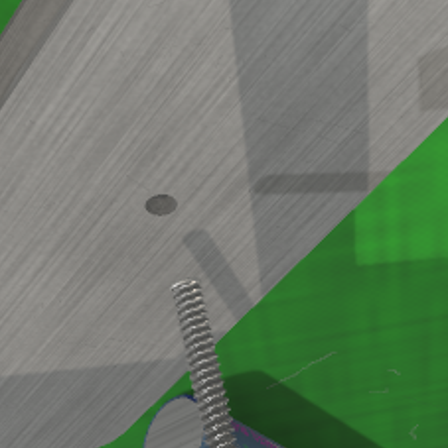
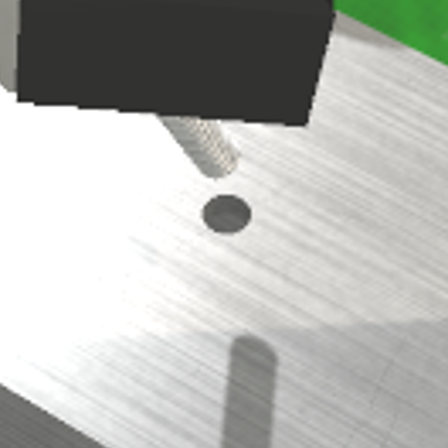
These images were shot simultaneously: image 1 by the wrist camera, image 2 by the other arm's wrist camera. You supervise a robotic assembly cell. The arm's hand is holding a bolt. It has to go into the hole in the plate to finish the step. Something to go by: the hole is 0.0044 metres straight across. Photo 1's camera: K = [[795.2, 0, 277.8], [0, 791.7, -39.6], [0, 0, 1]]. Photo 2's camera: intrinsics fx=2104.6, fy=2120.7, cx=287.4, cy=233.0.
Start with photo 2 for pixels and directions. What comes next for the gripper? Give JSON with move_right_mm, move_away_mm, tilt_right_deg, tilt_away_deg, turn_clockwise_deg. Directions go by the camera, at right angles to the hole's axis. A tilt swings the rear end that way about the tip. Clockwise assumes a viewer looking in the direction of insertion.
{"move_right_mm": 0.8, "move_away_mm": 2.8, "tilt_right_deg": 20, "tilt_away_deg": 12, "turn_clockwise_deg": 0}
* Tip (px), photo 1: (184, 282)
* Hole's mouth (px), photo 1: (161, 205)
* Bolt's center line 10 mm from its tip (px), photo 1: (203, 366)
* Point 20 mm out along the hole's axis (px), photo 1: (162, 344)
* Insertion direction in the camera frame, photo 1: [-0.13, -0.56, 0.82]
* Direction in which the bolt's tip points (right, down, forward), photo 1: [-0.29, -0.79, 0.54]
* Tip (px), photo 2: (219, 158)
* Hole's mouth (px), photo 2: (226, 214)
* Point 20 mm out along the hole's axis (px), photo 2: (231, 68)
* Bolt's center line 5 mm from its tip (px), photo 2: (199, 132)
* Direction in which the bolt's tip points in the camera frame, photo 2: [0.30, 0.39, 0.87]
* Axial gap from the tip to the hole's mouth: 11.6 mm
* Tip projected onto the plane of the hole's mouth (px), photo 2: (217, 239)
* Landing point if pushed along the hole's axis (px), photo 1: (181, 207)

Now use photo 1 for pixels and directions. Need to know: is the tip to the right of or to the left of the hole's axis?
Right

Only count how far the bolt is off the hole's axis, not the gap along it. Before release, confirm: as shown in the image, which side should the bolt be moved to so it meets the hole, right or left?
Left

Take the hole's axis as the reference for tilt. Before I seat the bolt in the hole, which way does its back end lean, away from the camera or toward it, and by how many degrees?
Away from the camera, by 20 degrees.

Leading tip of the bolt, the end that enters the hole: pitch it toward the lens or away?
Away
